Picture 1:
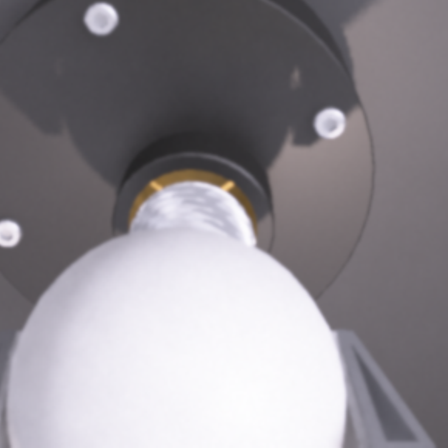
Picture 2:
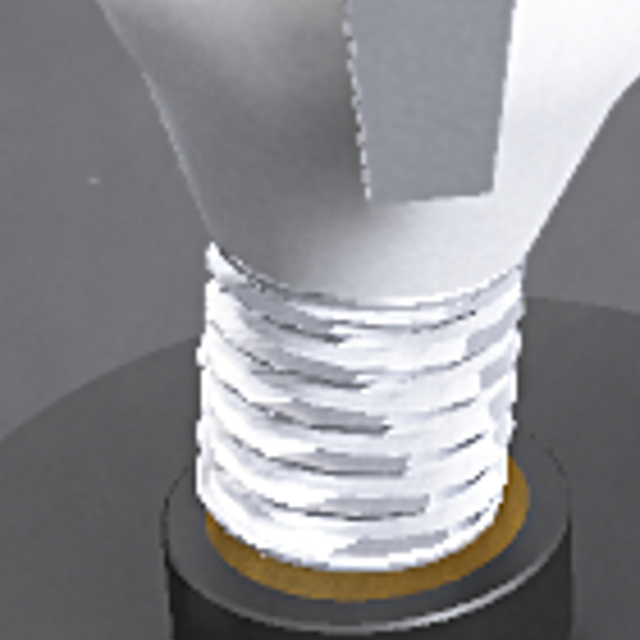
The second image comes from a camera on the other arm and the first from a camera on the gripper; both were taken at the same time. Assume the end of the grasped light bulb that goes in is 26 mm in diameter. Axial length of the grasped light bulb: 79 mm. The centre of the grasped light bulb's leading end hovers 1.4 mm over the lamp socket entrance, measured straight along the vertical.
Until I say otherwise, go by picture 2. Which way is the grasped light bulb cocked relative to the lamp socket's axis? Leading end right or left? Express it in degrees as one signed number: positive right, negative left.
-6
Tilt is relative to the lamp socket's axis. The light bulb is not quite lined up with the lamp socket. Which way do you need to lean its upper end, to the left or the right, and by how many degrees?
To the left, 6°
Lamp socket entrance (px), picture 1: x=192, y=228
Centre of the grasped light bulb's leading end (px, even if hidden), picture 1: x=192, y=237
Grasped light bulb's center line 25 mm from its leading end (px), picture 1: x=186, y=294
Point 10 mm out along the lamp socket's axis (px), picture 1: x=189, y=253
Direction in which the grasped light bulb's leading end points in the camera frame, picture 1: [0.06, -0.22, 0.97]
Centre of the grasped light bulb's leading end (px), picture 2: x=351, y=489
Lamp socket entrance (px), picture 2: x=367, y=502
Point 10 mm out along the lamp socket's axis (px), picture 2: x=361, y=401
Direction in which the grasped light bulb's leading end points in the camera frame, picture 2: [-0.11, 0.89, 0.44]
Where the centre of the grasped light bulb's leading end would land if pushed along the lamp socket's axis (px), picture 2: x=352, y=503
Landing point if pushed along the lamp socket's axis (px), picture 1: x=192, y=233
